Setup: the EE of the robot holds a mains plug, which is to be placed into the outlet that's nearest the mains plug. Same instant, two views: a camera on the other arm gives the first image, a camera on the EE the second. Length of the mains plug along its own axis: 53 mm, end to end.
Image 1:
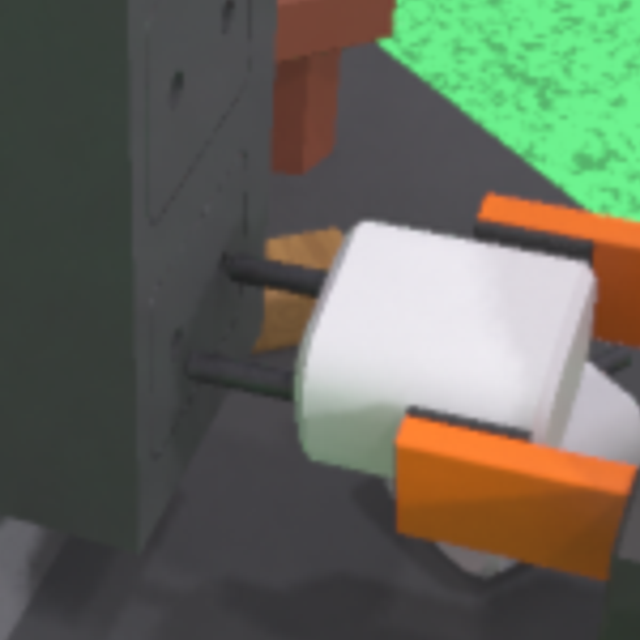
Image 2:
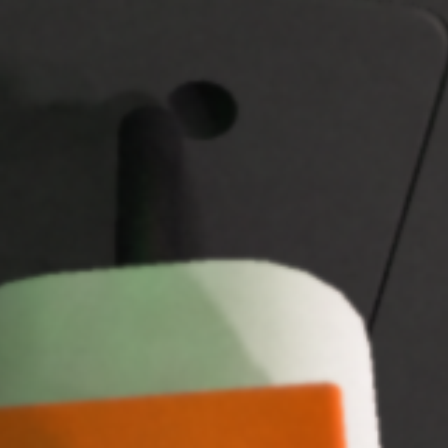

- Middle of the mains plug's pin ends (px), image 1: x=210, y=314
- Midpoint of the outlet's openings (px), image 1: x=199, y=305
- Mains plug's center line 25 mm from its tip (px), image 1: x=373, y=348
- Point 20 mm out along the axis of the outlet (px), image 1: x=328, y=337
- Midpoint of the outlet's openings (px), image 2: x=184, y=215
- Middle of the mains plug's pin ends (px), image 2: x=167, y=231
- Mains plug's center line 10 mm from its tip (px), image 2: x=167, y=334
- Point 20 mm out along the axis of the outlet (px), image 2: x=173, y=427
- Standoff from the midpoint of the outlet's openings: 1.8 mm
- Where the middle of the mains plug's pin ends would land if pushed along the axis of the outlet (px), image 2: x=168, y=213
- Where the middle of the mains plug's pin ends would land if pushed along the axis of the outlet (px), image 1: x=199, y=311
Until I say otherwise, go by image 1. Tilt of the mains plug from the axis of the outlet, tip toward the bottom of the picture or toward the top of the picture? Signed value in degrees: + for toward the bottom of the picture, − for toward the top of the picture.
2.0
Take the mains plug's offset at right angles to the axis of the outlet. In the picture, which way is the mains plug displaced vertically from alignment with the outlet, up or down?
Down
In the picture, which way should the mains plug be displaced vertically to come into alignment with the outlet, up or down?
Up
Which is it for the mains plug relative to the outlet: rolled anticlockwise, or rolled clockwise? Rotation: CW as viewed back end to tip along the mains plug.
Anticlockwise
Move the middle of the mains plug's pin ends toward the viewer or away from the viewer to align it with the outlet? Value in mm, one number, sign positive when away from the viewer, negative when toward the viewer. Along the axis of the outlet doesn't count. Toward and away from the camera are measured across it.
-0.8
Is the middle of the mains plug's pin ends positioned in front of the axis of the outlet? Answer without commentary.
No
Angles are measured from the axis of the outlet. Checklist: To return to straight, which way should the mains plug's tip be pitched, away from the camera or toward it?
The tip should be pitched 1.5° toward the camera.
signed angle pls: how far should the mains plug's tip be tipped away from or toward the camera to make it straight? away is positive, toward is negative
-1.5°
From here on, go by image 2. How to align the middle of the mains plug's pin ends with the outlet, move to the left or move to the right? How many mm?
1.2 mm right
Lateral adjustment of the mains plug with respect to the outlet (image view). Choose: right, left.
Right
